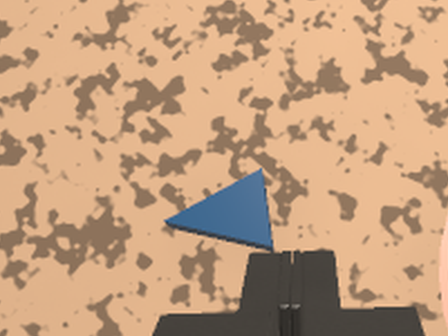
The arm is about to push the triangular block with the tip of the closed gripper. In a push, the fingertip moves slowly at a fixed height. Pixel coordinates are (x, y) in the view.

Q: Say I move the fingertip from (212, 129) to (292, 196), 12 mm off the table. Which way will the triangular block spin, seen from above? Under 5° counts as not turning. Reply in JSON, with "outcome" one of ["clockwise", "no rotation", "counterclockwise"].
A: {"outcome": "clockwise"}
